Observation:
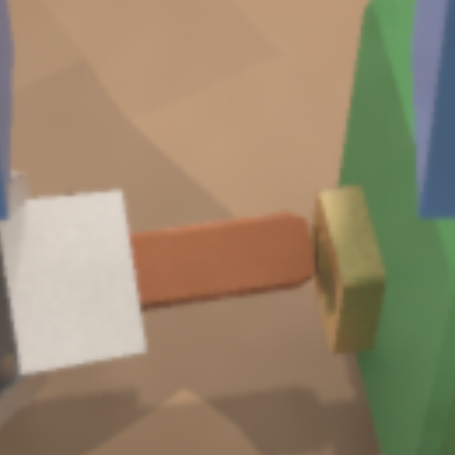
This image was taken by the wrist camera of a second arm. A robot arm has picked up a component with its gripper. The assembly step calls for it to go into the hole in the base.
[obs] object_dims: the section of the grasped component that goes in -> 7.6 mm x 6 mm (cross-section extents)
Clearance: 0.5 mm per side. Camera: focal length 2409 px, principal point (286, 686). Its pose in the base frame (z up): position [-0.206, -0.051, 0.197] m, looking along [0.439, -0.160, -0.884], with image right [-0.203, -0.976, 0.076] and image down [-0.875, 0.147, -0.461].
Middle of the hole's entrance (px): (325, 272)
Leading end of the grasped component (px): (308, 248)
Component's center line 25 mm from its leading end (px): (59, 283)
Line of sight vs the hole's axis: 79°
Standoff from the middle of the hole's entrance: 0 mm
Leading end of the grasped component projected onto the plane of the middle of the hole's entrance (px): (310, 247)

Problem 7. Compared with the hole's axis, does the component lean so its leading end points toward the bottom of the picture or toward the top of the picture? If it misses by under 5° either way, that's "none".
none

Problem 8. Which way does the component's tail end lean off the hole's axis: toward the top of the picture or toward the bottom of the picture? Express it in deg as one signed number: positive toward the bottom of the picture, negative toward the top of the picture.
1

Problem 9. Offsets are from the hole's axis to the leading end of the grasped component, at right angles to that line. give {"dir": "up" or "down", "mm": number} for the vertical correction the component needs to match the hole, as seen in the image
{"dir": "down", "mm": 3}

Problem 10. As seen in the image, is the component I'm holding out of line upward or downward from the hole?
upward

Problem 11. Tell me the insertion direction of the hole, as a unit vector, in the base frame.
[0.00, -1.00, 0.00]

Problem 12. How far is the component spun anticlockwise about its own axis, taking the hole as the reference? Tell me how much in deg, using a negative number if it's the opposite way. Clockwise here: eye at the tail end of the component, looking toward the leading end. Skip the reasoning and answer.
-34

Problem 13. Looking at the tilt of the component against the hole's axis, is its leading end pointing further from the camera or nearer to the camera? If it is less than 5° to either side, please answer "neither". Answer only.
neither

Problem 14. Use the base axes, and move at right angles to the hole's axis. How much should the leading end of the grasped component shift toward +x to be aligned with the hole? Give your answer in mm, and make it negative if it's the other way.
-5

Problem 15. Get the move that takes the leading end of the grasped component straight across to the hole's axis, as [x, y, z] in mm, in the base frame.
[-5.4, 0.0, 3.0]

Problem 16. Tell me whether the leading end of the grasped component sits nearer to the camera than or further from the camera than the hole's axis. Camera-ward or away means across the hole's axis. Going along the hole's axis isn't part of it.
Further

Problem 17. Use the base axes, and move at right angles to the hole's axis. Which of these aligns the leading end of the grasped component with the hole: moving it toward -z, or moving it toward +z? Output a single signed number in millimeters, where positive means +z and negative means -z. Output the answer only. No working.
3
